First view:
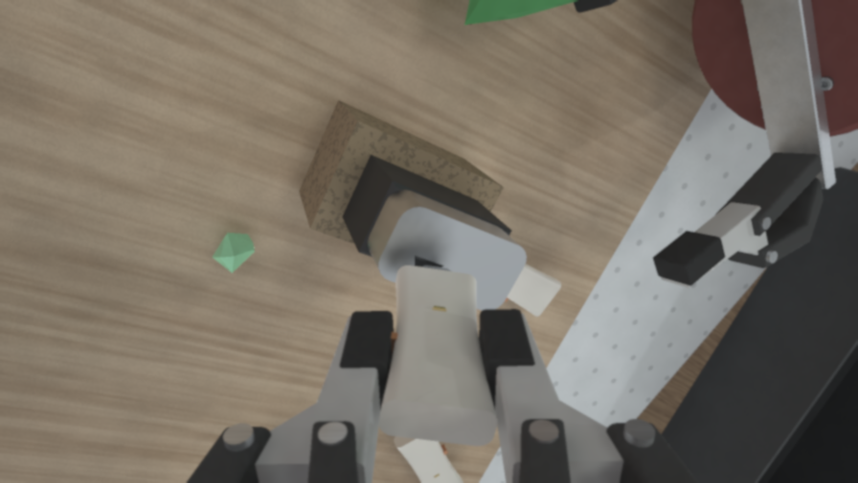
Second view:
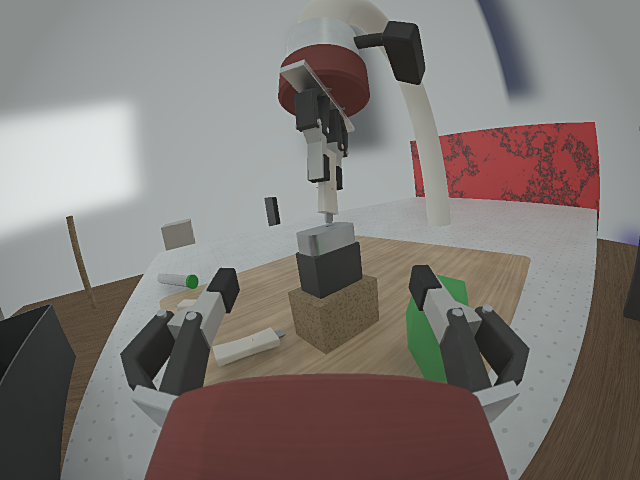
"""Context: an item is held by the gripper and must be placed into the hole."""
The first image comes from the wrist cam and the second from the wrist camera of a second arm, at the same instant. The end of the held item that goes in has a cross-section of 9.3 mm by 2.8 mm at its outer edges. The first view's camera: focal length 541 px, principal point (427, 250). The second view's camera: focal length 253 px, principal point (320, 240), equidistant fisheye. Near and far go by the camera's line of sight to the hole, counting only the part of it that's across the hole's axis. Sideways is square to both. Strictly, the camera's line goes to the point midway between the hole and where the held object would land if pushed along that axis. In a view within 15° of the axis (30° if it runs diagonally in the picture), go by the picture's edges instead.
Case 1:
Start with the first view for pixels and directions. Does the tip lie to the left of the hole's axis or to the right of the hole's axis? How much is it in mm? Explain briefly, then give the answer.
Tip at (435, 269), hole at (427, 265)
Gap along the axis ≈ 2.1 mm
Pushed straight in, it lands at (433, 266)
Its miss has a component of 4.7 px to the right
Scale that way ≈ 3.54 px/mm
Offset = 4.7 / 3.54 = 1.3 mm
Answer: Right, 1.3 mm

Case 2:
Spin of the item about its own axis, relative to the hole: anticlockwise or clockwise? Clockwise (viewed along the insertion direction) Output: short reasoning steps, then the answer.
Across its tip, its midline runs from (425, 268) to (446, 271)
Matched to the hole, that would run from (426, 265) to (445, 274)
So it's rolled about 19° anticlockwise
Answer: Anticlockwise

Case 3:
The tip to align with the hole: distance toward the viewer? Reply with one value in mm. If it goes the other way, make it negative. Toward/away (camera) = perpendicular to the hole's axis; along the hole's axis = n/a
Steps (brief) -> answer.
The first view: tip at (435, 269), hole at (427, 265)
The second view: tip at (328, 223), hole at (330, 225)
Let g be the gap along the axis, d the offset away from the first view's camera, and s the offset to the right in the first view
s ≈ 1.3 mm
In the first view it looks 2.4 mm out along the axis: 0.52 g + 0.85 d - 0.01 s = 2.4
In the second view it looks 1.8 mm out along the axis: 0.98 g - 0.02 d - 0.18 s = 1.8
Solving: g = 2.1 mm, d = 1.5 mm
Answer: 1.5

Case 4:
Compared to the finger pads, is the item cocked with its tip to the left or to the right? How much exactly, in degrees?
0 deg

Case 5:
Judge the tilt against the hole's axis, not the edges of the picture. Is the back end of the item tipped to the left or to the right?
left

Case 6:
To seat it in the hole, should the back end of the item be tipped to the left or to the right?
right
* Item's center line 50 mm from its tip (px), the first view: (437, 389)
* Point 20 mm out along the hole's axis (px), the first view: (450, 299)
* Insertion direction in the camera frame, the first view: [-0.30, -0.41, 0.86]
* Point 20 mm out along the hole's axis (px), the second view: (327, 200)
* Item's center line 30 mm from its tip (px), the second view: (327, 185)
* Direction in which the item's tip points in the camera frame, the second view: [0.02, 1.00, -0.06]
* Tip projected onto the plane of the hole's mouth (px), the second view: (328, 226)

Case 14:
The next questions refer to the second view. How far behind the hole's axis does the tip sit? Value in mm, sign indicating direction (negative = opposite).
-1.5

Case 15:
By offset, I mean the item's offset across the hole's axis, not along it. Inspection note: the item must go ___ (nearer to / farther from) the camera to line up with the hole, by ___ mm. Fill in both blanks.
Farther from, 1.5 mm
